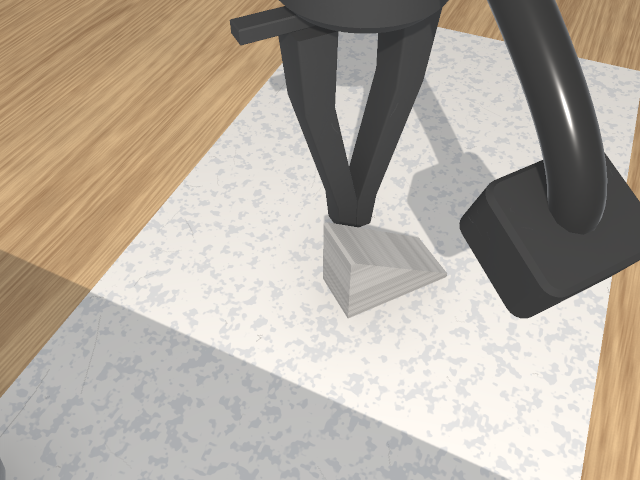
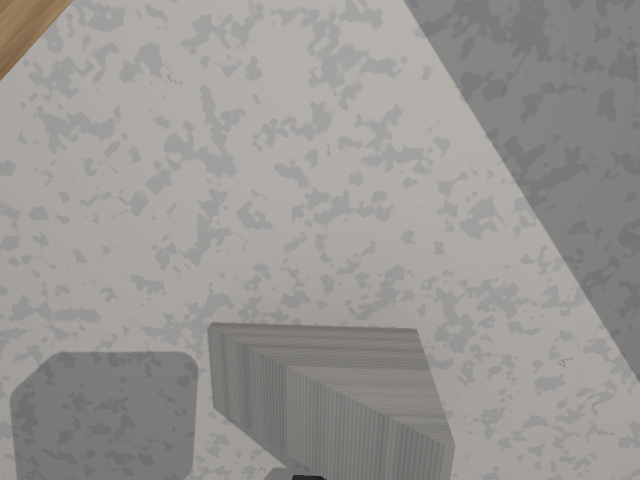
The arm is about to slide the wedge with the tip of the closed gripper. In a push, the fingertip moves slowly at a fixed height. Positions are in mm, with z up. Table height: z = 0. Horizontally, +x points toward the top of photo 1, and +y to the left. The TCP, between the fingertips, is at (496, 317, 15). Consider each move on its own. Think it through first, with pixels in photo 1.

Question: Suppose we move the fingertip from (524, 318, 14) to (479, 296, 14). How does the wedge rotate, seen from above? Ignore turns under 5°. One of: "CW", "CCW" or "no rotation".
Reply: Center of mass: (372, 266)
Path: (345, 182) to (392, 245)
Looking along the push, its line passes 15 mm left of the center of mass.
Pushing on the left turns it clockwise.
Answer: CW

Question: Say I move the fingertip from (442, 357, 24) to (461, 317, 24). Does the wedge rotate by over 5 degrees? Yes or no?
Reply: Center of mass: (372, 266)
Path: (264, 295) to (351, 261)
The line of the push goes through the center of mass.
That leaves almost no lever to turn it.
Answer: No

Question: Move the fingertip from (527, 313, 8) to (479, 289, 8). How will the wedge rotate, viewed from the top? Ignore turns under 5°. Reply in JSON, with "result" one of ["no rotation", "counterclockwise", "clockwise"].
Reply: Center of mass: (372, 266)
Path: (354, 186) to (404, 252)
Looking along the push, its line passes 21 mm left of the center of mass.
Pushing on the left turns it clockwise.
Answer: {"result": "clockwise"}

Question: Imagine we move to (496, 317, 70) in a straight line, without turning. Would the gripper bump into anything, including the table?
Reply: Path of the gripper's tip: (349, 218) to (353, 135)
Height above the table: 15 mm to 70 mm
Nothing is in the way.
Answer: No.

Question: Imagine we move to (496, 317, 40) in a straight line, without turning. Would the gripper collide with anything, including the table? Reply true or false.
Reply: Path of the gripper's tip: (349, 218) to (351, 184)
Height above the table: 15 mm to 40 mm
Nothing is in the way.
Answer: false

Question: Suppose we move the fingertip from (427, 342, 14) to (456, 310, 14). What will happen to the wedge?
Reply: Center of mass: (372, 266)
Path: (297, 336) to (366, 283)
Looking along the push, its line passes 5 mm right of the center of mass.
Pushing on the right turns it counterclockwise.
Answer: It slides, and turns counterclockwise by about 10° (seen from above).
